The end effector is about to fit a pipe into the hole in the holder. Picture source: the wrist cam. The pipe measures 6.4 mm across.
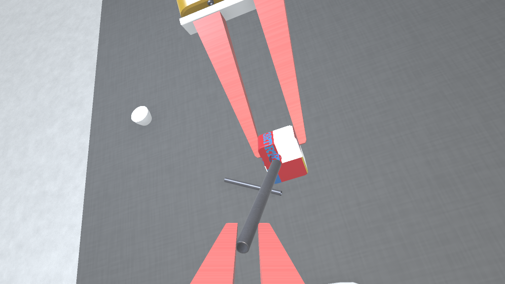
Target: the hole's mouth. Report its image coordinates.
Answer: (275, 158)

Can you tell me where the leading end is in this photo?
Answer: (276, 163)

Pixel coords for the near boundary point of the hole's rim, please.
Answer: (274, 153)

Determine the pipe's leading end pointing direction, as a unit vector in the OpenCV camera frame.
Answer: [0.24, -0.38, 0.89]

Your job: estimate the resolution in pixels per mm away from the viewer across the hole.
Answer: 1.2

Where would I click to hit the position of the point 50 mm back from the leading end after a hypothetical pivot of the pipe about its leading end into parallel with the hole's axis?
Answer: (282, 219)

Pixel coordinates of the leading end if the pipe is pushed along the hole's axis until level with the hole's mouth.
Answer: (275, 154)

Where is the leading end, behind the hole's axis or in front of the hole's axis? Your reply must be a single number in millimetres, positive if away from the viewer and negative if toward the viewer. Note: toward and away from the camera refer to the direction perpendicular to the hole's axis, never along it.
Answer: -3.5

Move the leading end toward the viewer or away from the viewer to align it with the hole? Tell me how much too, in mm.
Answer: away, 3.5 mm

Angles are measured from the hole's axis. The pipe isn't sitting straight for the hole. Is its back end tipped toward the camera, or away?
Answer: Toward

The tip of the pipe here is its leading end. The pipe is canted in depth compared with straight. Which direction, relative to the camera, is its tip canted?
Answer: Away from the camera

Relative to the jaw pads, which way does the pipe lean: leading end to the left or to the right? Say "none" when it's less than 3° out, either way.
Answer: right
